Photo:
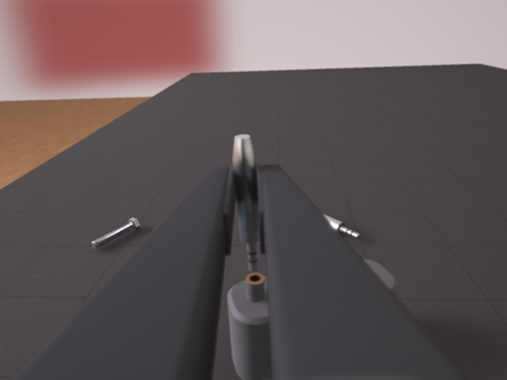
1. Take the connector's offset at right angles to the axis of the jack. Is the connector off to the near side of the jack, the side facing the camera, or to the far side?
far
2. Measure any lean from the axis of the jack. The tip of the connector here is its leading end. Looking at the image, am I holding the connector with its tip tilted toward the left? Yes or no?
No
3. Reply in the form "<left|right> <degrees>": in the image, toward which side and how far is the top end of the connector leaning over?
left 2
